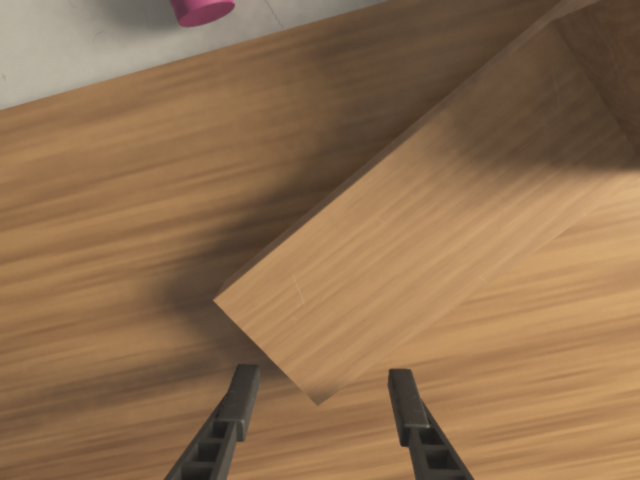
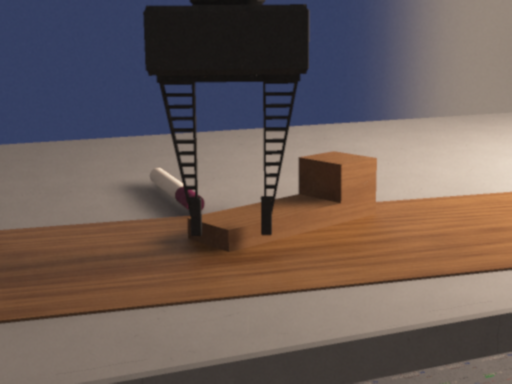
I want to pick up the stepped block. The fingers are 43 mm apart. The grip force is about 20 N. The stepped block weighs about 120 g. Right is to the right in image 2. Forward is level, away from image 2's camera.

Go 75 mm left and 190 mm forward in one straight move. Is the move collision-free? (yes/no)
no
